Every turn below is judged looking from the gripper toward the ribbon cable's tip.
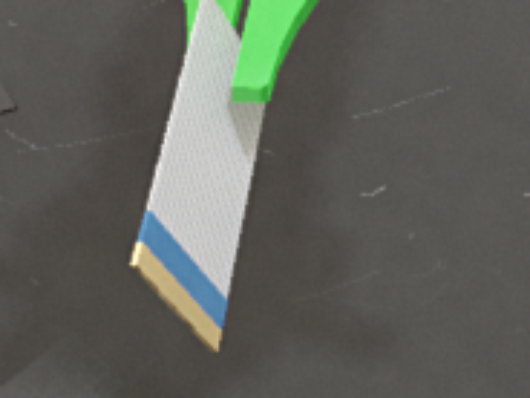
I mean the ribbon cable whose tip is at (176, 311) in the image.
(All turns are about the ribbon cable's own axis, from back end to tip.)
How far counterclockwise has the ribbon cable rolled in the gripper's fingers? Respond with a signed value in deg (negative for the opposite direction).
-28
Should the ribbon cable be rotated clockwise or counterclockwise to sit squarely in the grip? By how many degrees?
Counterclockwise, 28°
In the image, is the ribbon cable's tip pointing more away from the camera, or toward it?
Toward
